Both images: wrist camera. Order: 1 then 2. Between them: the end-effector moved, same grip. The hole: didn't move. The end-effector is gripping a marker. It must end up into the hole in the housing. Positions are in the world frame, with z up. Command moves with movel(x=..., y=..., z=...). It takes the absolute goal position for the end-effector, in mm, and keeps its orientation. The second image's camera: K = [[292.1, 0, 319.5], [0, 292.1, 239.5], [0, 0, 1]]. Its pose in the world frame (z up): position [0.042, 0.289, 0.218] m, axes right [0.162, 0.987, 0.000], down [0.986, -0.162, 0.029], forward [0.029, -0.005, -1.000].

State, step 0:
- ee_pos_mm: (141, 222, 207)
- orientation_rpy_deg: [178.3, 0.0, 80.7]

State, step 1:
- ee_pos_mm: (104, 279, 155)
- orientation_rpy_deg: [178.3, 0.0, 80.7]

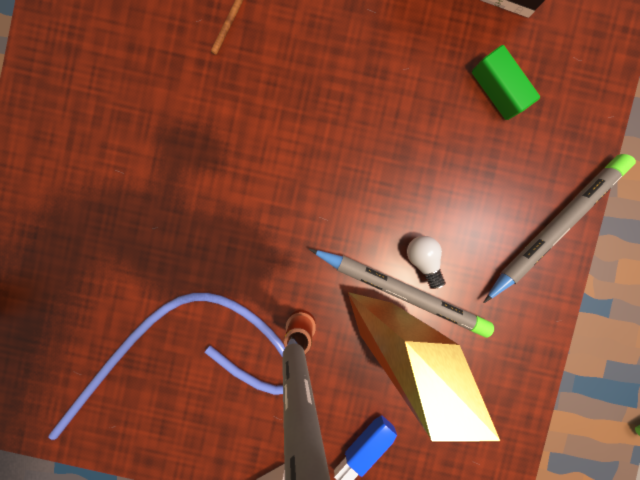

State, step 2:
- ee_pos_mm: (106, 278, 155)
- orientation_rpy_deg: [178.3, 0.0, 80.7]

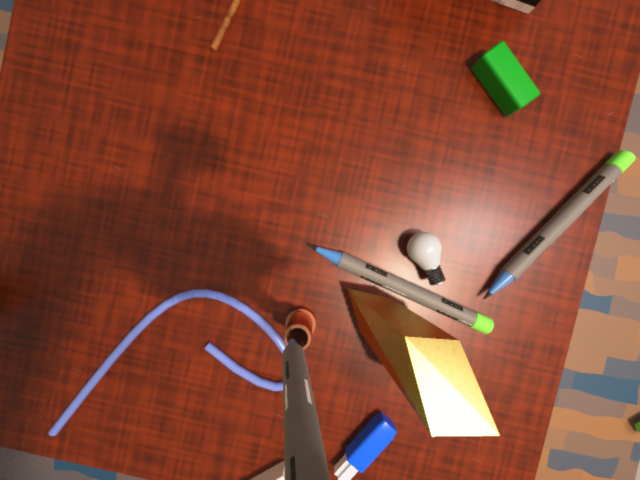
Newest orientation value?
[178.3, 0.0, 80.7]
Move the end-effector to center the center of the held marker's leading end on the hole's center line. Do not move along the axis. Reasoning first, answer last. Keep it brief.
Now at (106, 278, 155)
Move by (1, 3, 0)
x: 106 + 1 = 107
y: 278 + 3 = 281
z: 155 + 0 = 155
=> movel(x=107, y=281, z=155)
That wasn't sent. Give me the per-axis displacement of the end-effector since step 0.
(-35, 56, -52)
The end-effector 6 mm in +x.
movel(x=112, y=278, z=155)
